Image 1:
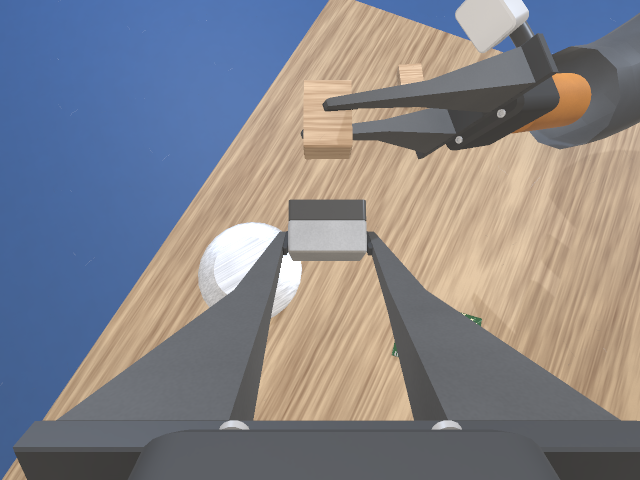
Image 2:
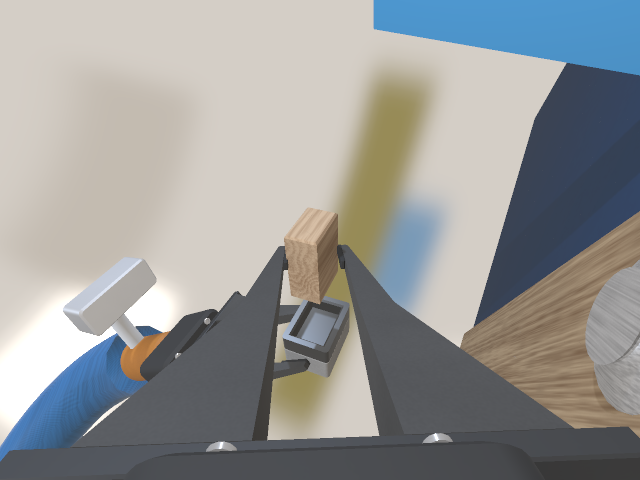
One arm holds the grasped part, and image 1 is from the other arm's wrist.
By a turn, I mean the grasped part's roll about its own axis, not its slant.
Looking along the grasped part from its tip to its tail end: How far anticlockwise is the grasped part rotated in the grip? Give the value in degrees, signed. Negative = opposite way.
25
